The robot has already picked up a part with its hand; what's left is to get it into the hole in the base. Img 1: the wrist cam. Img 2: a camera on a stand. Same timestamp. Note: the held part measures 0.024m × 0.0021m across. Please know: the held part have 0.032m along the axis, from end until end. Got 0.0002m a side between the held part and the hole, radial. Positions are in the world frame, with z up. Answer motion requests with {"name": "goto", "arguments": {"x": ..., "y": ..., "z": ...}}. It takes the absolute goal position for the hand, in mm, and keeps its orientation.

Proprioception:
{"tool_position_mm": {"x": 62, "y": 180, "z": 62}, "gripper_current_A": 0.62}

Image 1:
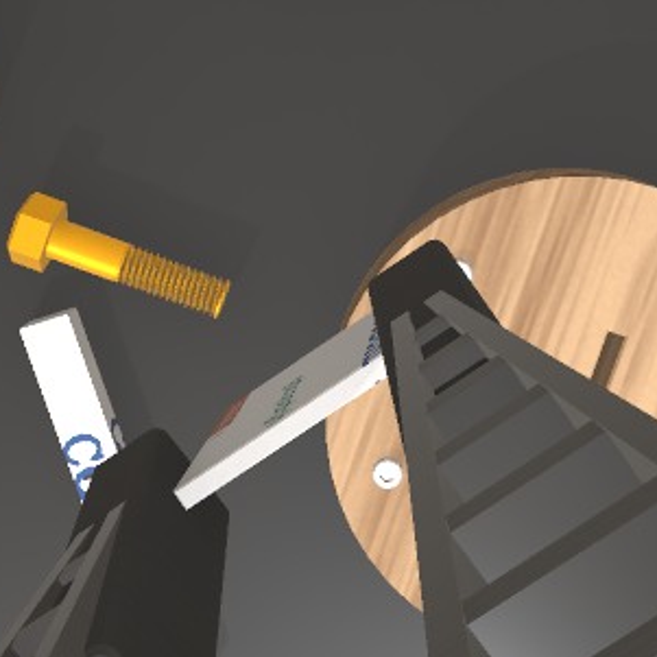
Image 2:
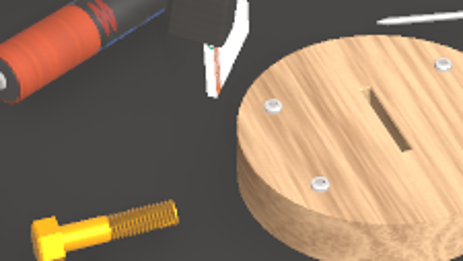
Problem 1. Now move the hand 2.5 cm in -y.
{"name": "goto", "arguments": {"x": 62, "y": 155, "z": 62}}
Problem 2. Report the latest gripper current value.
0.62 A
